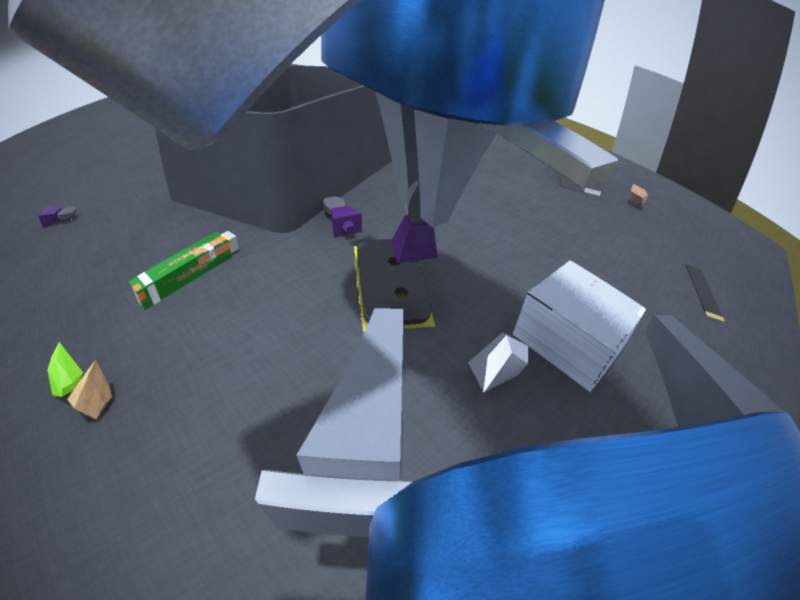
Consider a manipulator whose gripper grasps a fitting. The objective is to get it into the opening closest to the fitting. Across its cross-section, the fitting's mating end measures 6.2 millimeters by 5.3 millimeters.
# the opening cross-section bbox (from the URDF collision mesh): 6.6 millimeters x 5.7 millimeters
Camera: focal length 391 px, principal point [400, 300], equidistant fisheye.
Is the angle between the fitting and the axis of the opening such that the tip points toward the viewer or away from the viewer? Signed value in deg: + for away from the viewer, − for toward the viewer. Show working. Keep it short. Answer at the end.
If it were straight, the fitting would be seen about 48° from end-on
It's seen about 42° from end-on
Its tail end leans 48 - 42 = 6° toward the viewer, so its tip points away from the viewer
=> 6
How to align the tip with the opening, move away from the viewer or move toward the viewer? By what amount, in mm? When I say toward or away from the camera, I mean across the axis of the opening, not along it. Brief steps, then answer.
Tip at [412, 257], opening at [401, 292]
Gap along the axis ≈ 16.4 mm
Pushed straight in, it lands at [408, 285]
Its miss has a component of 8.0 px away from the viewer
Scale that way ≈ 1.68 px/mm
Offset = 8.0 / 1.68 = 4.8 mm
=> toward, 4.8 mm
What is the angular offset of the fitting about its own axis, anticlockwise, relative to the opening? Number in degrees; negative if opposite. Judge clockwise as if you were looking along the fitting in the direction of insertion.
7
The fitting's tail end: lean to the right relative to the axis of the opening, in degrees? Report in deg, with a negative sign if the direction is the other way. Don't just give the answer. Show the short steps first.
Tip at [412, 257]
20 mm back along its center line: [418, 222]
If it were straight, that would be at [417, 218]
The difference has a component of 1.5 px to the right
At about 2.7 px/mm, that's 1.5 / 2.7 = 0.6 mm
Its tail end leans asin(0.6 / 20) = 2° that way, so its tip points to the left
=> 2
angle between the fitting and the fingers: 7°
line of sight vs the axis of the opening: 43°
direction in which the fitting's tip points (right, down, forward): [-0.10, 0.57, 0.82]
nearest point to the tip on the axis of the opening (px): [404, 264]
